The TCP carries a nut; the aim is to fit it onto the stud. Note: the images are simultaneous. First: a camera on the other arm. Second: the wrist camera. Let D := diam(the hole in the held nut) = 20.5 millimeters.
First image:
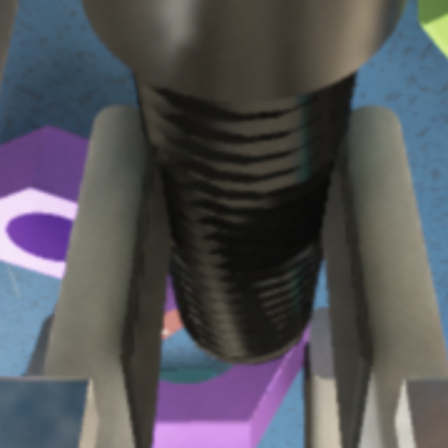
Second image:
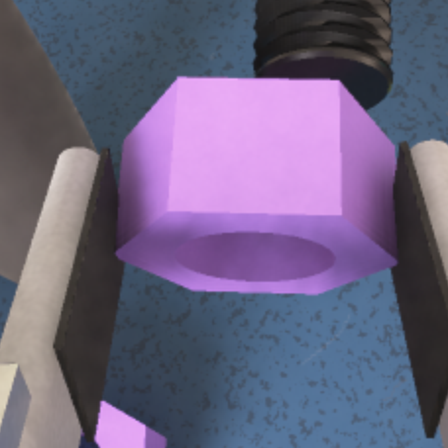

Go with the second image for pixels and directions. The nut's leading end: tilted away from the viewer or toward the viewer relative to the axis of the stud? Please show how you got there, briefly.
Leading end at (258, 141)
10 mm back along its center line: (256, 208)
If it were straight, that would be at (255, 210)
The difference has a component of 1.6 px toward the viewer
At about 2.39 px/mm, that's 1.6 / 2.39 = 0.7 mm
Its rear end leans asin(0.7 / 10) = 4° that way, so its leading end points away from the viewer
=> Away

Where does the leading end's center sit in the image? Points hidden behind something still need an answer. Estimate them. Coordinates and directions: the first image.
(188, 319)

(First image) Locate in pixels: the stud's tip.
(245, 301)

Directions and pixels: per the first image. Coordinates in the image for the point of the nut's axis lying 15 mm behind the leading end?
(193, 357)

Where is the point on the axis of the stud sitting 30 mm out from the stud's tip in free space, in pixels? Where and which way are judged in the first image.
(245, 366)

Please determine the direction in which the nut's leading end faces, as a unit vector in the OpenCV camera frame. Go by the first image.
[-0.01, -0.54, -0.84]

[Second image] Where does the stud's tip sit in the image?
(322, 90)

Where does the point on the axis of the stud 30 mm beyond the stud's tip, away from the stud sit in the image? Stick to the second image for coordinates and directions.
(321, 303)

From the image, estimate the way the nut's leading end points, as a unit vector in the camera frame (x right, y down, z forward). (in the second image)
[0.04, -0.93, 0.37]

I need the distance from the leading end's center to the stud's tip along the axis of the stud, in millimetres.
7.9 mm

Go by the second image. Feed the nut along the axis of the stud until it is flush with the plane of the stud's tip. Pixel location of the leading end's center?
(260, 90)

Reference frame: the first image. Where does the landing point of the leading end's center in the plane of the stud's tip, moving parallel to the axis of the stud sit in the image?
(184, 299)

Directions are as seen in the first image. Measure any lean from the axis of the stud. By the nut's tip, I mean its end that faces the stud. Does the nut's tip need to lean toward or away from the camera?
It needs to lean toward the camera.

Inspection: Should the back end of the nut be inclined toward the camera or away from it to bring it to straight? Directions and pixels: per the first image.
The back end should be inclined 4° away from the camera.
